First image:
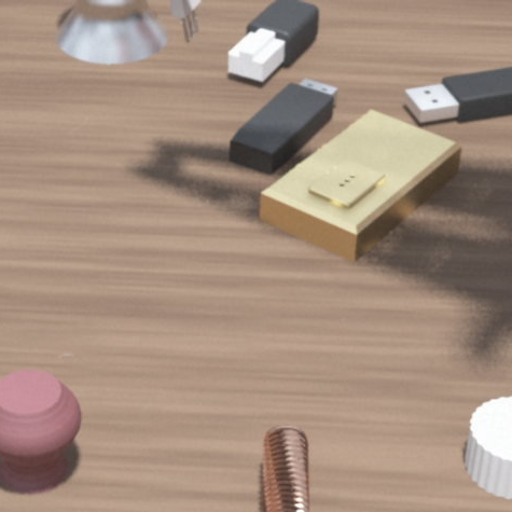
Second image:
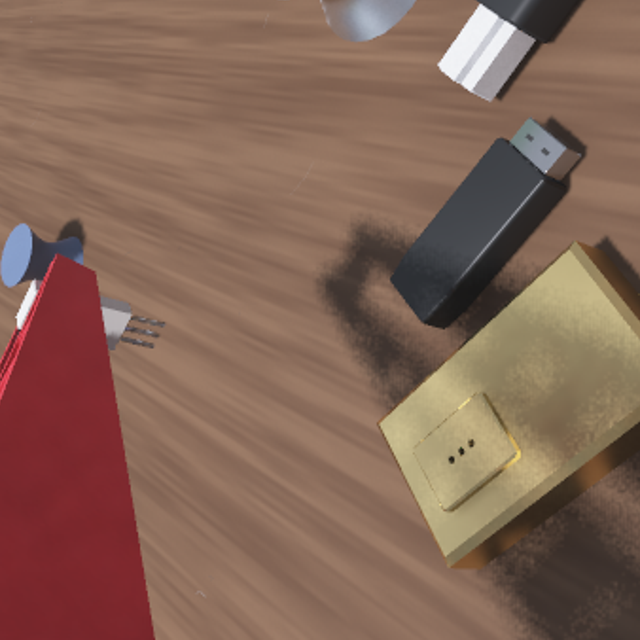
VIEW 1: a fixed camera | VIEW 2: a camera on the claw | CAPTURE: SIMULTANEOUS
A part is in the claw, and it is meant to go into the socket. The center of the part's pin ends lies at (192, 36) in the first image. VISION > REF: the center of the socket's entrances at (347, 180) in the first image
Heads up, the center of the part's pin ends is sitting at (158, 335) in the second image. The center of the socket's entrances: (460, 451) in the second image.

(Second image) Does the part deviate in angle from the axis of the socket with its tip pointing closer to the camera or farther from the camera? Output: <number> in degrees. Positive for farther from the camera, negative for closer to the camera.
-10

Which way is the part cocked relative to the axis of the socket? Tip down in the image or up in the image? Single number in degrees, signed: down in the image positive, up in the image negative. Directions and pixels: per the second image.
2

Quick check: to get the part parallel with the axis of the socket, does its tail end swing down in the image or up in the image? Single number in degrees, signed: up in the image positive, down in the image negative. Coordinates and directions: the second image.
-2

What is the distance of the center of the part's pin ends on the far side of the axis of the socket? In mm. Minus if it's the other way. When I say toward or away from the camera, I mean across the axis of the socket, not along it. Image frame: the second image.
40
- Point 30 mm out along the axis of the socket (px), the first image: (355, 82)
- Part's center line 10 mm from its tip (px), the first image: (185, 1)
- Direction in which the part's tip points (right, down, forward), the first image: [0.16, 0.80, 0.58]
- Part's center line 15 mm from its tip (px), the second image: (85, 318)
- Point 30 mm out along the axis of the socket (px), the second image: (340, 433)
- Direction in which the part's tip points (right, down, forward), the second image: [0.88, 0.27, 0.40]
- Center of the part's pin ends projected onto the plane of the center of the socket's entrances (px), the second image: (311, 366)
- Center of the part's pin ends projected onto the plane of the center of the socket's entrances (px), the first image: (190, 169)
